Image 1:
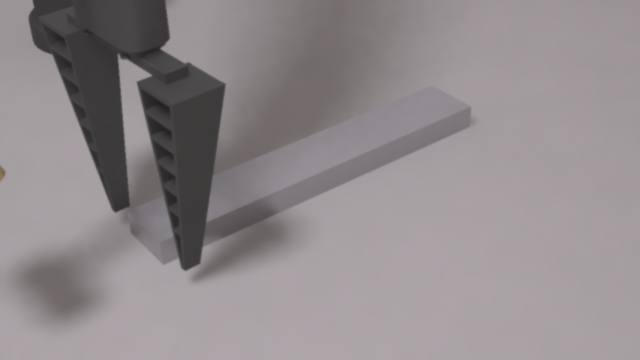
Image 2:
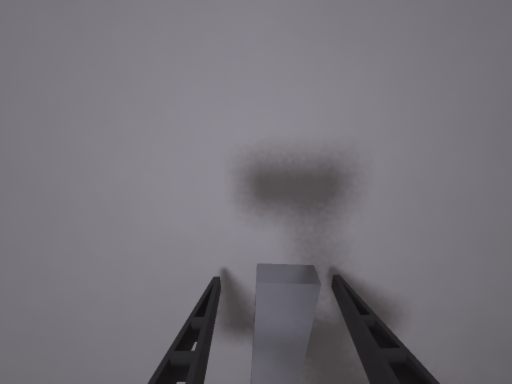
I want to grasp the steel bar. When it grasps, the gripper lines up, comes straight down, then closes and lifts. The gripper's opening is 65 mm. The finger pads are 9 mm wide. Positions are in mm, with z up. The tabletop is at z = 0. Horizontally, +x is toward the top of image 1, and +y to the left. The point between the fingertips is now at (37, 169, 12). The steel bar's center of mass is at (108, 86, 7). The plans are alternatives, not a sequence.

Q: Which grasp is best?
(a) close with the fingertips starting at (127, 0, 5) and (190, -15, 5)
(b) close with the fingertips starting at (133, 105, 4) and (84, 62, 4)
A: (b)
